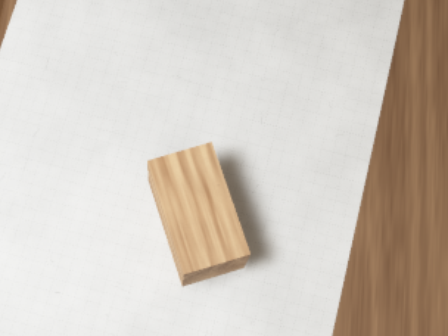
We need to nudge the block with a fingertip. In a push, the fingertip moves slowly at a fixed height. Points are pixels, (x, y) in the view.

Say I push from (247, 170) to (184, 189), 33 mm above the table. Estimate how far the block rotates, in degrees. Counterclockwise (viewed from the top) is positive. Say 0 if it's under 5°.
35
